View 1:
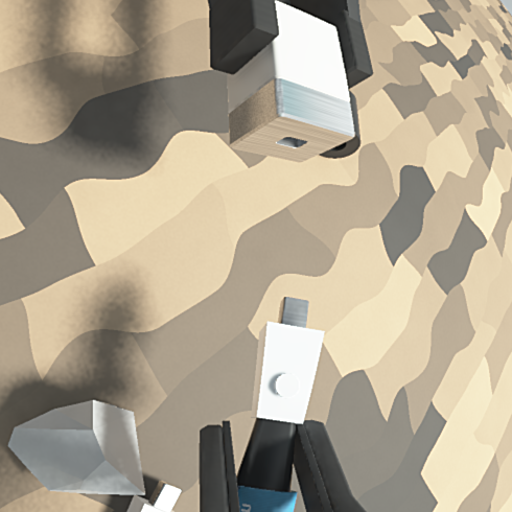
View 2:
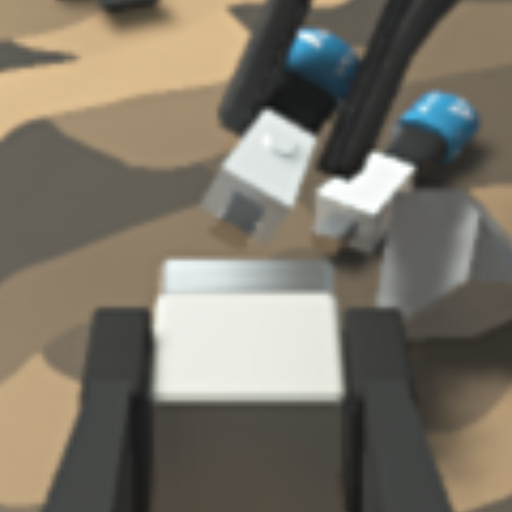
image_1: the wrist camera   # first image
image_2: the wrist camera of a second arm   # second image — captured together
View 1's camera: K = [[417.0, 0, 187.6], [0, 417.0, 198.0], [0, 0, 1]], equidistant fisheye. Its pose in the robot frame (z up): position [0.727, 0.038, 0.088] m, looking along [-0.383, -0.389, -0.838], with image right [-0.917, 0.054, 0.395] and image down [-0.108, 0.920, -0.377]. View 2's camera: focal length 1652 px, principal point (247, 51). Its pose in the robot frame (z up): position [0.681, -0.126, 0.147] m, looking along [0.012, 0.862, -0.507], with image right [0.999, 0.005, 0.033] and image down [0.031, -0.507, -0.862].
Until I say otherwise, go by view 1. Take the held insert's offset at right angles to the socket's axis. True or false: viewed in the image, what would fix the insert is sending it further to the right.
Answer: True
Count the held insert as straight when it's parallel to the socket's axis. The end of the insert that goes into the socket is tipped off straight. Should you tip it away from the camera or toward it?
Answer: toward
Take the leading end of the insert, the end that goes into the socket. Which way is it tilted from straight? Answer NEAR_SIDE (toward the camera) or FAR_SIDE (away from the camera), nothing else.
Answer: FAR_SIDE
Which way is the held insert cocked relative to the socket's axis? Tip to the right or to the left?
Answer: Right
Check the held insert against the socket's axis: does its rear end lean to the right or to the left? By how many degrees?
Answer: Left, 8°
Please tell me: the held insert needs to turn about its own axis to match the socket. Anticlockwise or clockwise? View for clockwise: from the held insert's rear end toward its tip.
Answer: Clockwise
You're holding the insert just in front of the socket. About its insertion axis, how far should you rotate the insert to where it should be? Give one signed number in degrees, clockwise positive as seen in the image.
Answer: +26°
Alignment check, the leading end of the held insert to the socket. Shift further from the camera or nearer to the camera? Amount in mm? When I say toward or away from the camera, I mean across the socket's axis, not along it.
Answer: Nearer, 4.3 mm
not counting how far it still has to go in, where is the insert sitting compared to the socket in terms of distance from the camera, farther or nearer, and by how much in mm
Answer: farther, 4.3 mm
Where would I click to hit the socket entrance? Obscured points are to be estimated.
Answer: (292, 142)
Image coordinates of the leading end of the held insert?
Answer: (294, 301)
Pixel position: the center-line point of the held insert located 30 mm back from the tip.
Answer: (264, 478)
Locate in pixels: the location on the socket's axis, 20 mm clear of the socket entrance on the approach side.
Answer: (299, 257)
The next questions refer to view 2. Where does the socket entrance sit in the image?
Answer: (247, 327)
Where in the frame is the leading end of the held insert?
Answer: (229, 234)
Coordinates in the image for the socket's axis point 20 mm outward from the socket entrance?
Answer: (247, 233)
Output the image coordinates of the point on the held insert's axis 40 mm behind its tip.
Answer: (324, 61)
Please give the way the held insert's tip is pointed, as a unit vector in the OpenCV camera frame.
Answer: [-0.31, 0.50, -0.81]
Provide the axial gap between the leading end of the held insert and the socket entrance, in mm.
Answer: 26.9 mm
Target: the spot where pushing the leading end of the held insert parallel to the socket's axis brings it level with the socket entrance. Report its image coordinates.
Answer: (226, 361)
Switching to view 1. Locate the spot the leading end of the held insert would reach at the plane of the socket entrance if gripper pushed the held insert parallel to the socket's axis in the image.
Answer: (287, 151)
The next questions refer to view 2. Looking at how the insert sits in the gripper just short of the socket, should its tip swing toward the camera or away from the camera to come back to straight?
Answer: Its tip should swing 10° toward the camera.
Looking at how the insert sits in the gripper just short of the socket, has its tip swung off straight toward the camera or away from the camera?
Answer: Its tip has swung 10° away from the camera.
